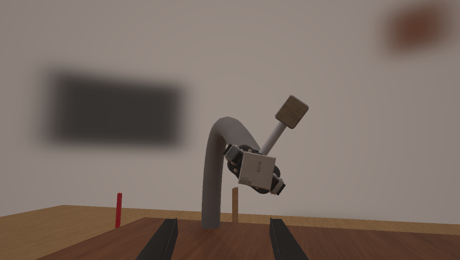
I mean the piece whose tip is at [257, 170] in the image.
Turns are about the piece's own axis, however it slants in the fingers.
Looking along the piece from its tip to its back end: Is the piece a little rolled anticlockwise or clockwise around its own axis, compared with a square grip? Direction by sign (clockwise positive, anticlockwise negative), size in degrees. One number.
-25

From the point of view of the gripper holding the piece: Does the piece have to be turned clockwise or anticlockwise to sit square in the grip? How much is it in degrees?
anticlockwise, 25°

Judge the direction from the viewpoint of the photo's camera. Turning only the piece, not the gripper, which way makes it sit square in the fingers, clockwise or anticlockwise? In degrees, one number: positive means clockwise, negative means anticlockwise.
25

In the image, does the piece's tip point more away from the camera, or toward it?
toward
